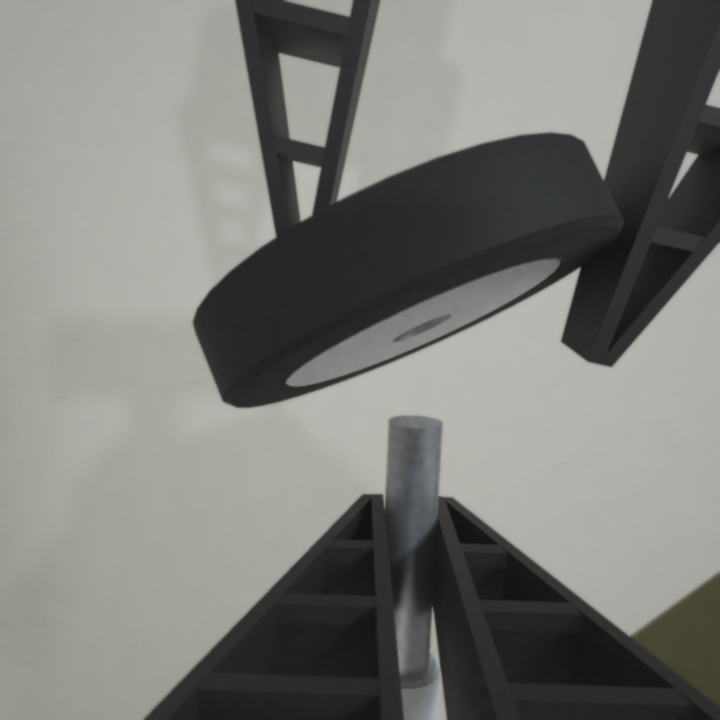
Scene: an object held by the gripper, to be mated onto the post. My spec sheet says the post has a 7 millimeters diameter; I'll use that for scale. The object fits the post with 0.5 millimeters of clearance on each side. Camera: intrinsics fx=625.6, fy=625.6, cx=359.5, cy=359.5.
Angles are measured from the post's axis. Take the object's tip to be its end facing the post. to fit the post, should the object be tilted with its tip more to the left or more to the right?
left
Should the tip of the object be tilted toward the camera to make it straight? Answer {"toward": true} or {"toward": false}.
{"toward": false}
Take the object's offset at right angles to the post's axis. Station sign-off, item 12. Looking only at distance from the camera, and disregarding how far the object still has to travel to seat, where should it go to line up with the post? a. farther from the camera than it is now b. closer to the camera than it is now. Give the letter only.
a
